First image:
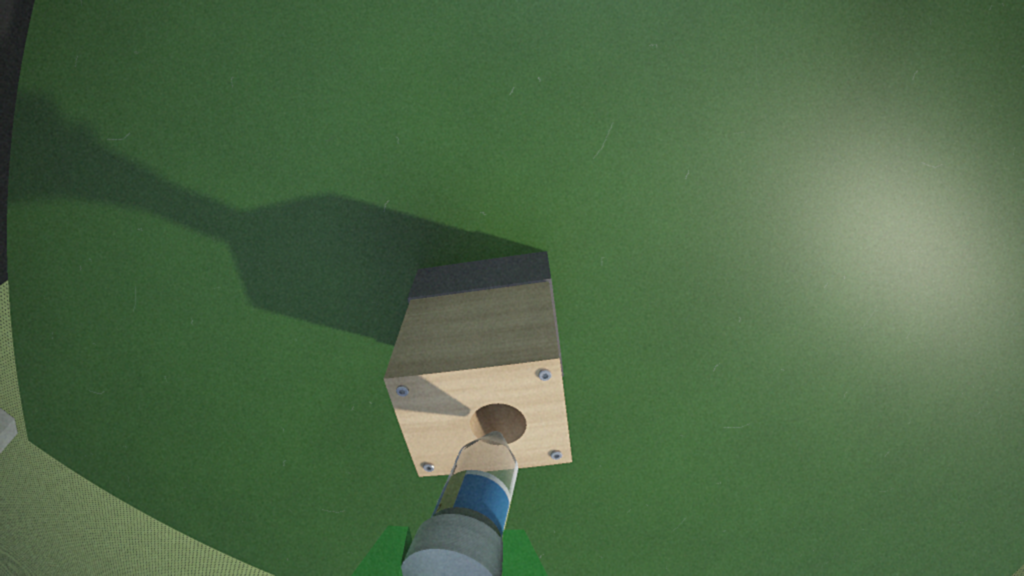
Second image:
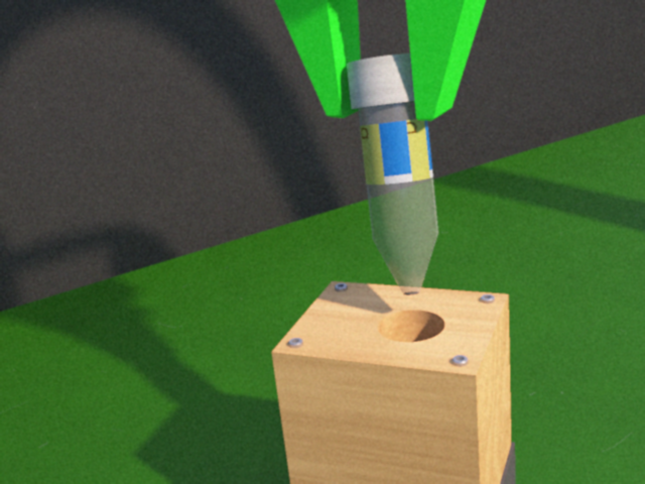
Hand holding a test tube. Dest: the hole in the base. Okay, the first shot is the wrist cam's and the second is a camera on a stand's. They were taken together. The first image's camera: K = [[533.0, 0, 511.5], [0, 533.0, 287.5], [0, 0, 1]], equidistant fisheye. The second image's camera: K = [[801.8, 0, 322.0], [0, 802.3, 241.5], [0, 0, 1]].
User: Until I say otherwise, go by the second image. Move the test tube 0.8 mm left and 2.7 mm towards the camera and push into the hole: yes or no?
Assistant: No. Swing the test tube's back end 2° right and 14° towards the camera, pivoting on its tip. Then make that move, and slide it straight in.

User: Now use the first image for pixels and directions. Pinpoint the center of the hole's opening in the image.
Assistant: (498, 424)

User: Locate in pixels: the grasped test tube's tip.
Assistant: (496, 437)

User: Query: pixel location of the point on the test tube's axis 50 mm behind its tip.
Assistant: (465, 532)

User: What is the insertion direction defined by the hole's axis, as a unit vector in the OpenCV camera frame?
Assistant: [0.00, -0.45, 0.89]

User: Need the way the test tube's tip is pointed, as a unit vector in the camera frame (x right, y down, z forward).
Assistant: [0.14, -0.27, 0.95]

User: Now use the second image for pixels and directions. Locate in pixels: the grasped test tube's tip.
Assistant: (411, 293)

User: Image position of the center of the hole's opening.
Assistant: (411, 325)

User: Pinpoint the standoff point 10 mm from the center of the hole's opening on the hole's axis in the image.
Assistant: (409, 295)

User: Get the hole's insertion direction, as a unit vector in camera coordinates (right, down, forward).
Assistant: [0.10, 0.92, 0.37]

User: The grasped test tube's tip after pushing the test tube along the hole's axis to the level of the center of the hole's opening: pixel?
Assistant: (413, 321)

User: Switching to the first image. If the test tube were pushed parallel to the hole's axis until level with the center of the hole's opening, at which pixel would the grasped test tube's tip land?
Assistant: (496, 419)

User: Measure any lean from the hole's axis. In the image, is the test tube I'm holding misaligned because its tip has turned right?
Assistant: Yes
